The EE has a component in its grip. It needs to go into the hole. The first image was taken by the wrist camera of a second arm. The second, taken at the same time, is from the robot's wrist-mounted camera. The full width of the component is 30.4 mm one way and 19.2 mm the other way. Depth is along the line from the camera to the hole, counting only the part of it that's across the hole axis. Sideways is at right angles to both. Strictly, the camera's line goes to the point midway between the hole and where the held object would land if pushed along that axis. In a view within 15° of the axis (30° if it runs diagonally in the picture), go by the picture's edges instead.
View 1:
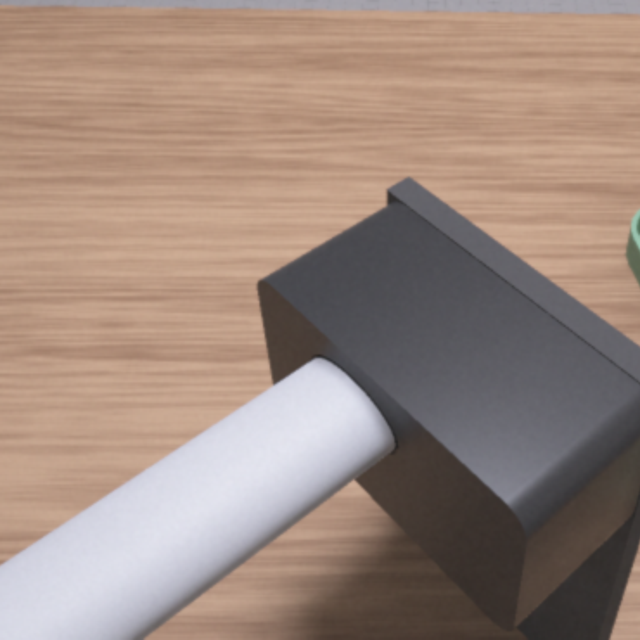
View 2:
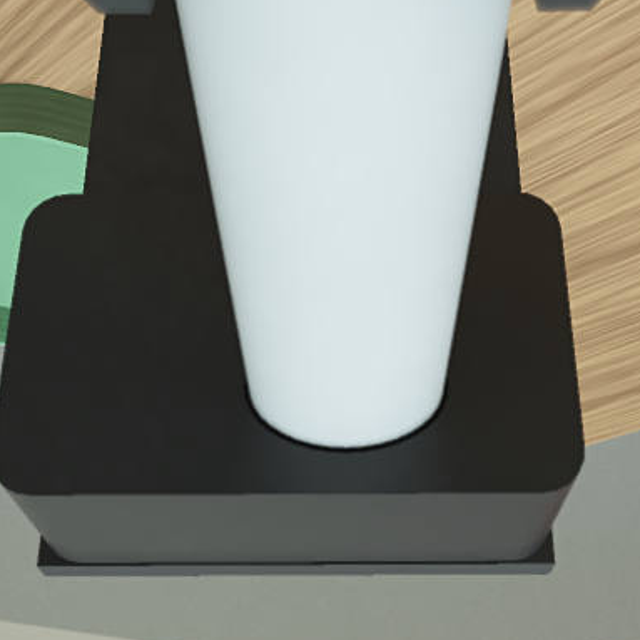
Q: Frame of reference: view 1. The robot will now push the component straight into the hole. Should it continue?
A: Yes. It's lined up and straight, so guide it straight in.
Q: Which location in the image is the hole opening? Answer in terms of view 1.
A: (353, 403)
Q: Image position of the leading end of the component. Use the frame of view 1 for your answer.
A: (352, 403)
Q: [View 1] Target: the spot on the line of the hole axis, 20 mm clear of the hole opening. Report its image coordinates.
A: (282, 453)
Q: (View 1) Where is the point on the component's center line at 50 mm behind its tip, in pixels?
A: (163, 537)
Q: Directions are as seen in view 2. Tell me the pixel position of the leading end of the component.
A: (346, 387)
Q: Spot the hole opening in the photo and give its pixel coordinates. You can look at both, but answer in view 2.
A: (346, 386)
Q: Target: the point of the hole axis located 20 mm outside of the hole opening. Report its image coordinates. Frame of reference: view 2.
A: (346, 337)
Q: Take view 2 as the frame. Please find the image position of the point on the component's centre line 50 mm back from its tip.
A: (345, 243)
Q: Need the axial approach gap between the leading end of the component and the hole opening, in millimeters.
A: 0 mm
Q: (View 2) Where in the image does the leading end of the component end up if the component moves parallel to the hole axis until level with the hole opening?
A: (346, 387)
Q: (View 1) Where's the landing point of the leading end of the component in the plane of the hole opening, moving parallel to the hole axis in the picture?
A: (353, 403)
